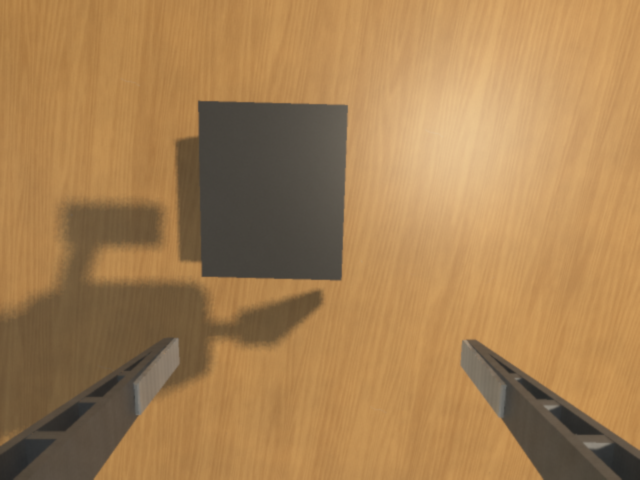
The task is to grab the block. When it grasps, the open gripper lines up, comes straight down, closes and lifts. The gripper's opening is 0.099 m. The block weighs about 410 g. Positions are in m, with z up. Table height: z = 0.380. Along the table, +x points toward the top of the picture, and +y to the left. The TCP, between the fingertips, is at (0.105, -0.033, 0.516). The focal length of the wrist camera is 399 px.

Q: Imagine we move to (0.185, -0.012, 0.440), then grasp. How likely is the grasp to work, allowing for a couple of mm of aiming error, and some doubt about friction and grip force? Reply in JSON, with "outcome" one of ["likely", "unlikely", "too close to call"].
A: {"outcome": "likely"}
